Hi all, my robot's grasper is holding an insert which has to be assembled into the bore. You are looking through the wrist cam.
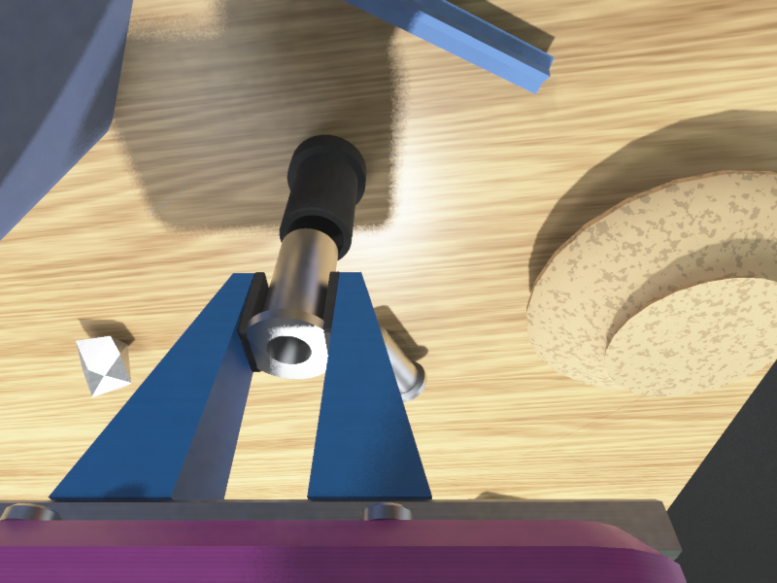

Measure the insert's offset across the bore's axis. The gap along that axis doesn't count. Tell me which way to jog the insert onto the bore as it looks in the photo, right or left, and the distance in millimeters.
Right, 0.7 millimeters
